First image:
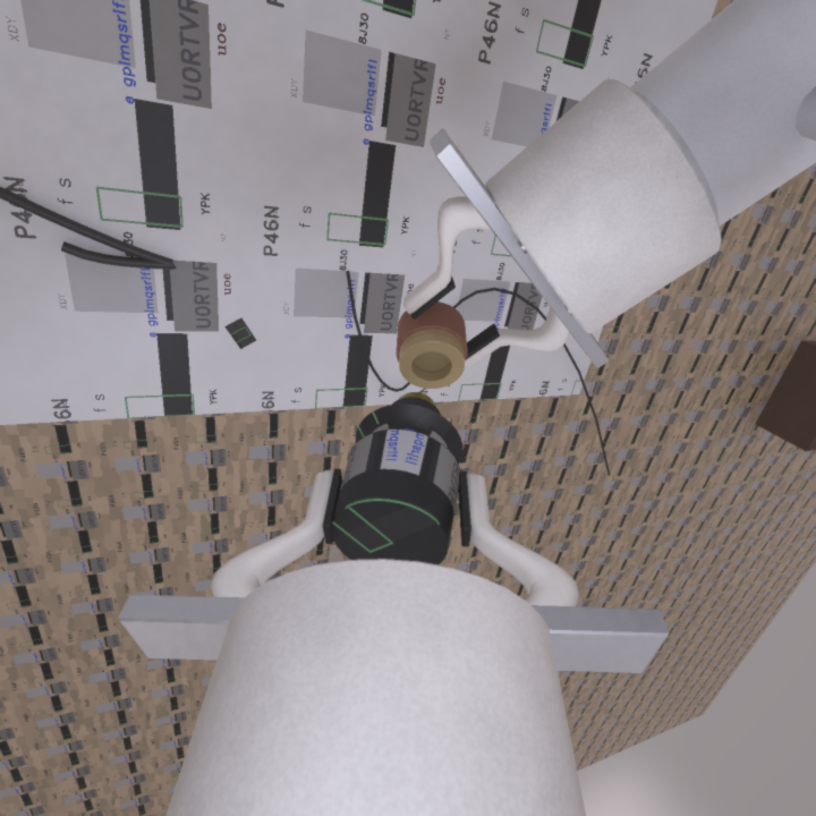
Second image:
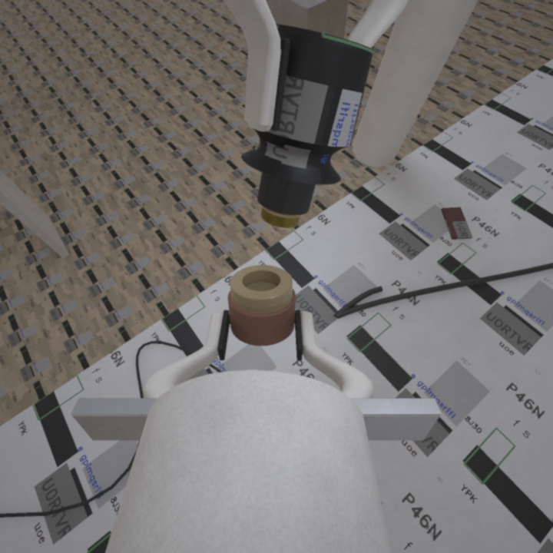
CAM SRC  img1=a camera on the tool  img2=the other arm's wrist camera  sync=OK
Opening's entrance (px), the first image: [431, 366]
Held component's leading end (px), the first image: [416, 408]
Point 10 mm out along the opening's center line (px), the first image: [431, 384]
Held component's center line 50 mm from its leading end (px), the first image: [393, 520]
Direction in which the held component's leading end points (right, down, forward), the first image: [0.14, -0.62, 0.77]
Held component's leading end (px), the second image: [279, 219]
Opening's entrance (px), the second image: [261, 280]
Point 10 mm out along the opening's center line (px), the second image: [260, 259]
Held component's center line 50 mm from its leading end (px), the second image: [314, 65]
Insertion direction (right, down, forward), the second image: [0.00, 0.85, 0.53]
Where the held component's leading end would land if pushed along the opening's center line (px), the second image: [279, 278]
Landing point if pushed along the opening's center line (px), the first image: [417, 357]

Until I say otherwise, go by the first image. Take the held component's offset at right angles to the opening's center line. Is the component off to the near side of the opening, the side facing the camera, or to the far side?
near

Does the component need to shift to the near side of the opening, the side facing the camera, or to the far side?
far

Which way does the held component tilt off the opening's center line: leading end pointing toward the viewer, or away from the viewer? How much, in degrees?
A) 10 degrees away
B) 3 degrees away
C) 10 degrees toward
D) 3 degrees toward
A

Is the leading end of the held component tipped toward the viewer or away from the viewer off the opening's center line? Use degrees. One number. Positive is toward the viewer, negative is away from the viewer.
-10

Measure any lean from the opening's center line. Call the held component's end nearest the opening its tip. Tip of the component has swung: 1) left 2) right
2

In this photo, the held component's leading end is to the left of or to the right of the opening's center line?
Left

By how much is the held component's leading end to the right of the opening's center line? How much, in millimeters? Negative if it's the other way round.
-5.7

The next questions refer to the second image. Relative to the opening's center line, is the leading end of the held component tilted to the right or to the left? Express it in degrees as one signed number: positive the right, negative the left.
-11
